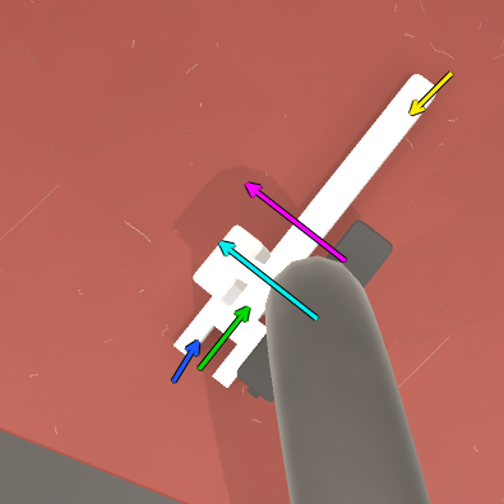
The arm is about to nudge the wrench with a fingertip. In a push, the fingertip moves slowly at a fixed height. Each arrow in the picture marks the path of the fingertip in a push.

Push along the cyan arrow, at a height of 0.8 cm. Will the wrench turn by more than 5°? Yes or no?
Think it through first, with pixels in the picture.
The push goes from [315, 317] to [221, 243].
In the picture, it goes mostly left.
The center of mass is at [305, 235].
The push's line passes below the center of mass.
Pushing left, below the center of mass, turns it clockwise.
Answer: Yes
